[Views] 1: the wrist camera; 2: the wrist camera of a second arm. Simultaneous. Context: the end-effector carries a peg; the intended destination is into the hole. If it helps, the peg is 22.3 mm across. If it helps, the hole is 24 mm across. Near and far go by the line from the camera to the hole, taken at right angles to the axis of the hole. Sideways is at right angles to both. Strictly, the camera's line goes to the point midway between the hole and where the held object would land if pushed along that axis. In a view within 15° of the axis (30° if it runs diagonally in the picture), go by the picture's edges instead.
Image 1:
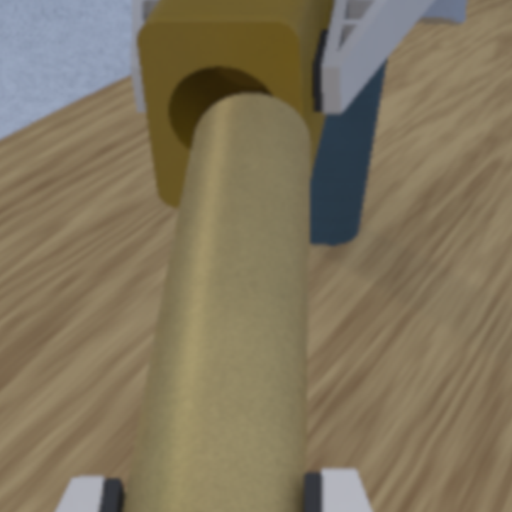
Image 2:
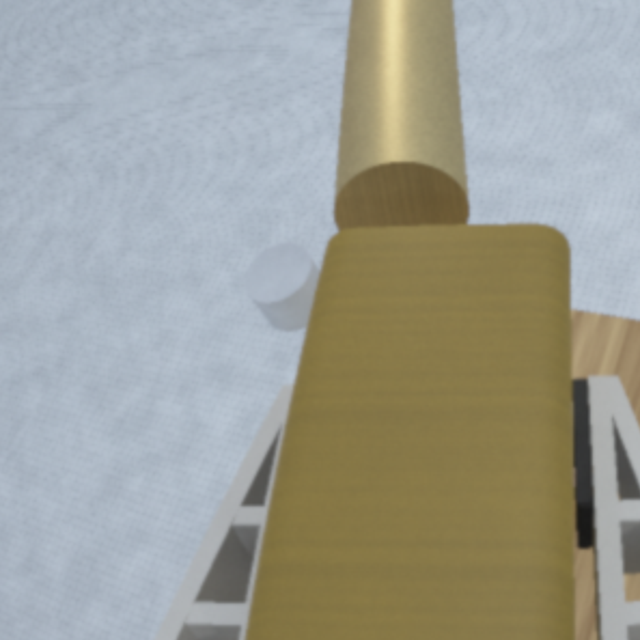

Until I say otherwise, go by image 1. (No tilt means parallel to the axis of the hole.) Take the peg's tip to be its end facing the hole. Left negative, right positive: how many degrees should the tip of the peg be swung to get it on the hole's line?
6°
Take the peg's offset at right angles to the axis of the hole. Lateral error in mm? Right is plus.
7.5 mm
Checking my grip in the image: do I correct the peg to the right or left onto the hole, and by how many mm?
Left, 7.5 mm
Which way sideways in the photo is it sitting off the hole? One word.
right
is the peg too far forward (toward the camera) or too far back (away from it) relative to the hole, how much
too far forward, 9.2 mm
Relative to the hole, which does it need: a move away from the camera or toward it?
away
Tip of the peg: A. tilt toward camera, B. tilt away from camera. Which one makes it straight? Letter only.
A
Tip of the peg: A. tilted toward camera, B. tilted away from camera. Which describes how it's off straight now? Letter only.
B
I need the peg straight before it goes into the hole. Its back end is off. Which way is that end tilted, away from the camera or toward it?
Toward the camera.
